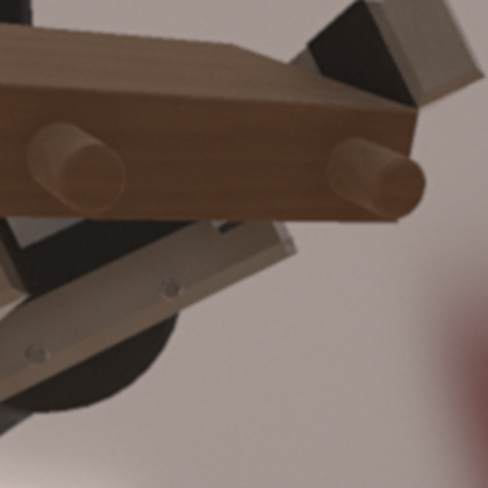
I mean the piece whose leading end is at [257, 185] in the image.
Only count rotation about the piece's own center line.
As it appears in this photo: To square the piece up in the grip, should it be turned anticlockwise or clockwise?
anticlockwise
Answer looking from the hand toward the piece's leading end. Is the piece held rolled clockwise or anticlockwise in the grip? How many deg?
26° anticlockwise
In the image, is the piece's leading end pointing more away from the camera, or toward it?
toward
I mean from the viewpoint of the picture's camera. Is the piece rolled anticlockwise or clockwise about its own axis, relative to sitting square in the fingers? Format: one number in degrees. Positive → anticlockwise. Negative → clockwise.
-26
